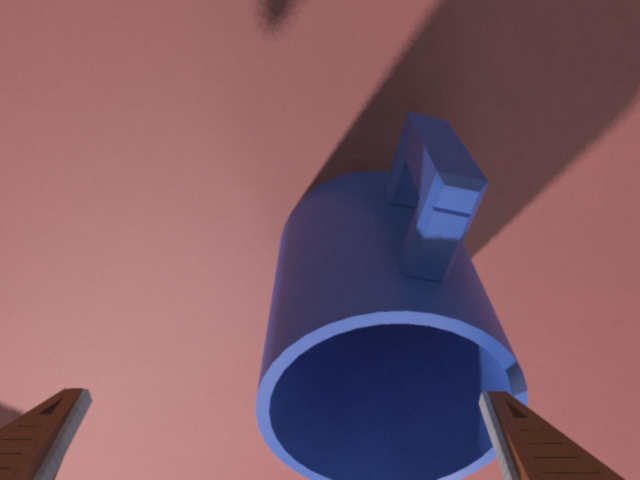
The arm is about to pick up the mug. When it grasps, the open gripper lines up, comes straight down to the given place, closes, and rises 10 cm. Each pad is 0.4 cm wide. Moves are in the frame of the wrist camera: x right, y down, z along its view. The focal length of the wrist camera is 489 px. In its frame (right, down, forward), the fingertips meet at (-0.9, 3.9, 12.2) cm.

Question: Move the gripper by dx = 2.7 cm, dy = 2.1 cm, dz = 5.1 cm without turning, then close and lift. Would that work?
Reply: No

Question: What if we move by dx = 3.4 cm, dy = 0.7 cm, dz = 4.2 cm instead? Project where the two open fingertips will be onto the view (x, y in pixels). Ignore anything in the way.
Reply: (251, 377) and (542, 379)

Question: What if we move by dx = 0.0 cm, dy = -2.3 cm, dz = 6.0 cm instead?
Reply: (166, 281) and (427, 282)

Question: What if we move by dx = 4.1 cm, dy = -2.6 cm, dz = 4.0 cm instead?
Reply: (269, 277) and (562, 278)

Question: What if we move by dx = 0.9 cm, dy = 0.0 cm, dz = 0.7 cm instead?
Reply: (136, 385) and (503, 388)

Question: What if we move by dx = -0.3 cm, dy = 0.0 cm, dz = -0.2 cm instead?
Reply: (76, 396) and (470, 398)
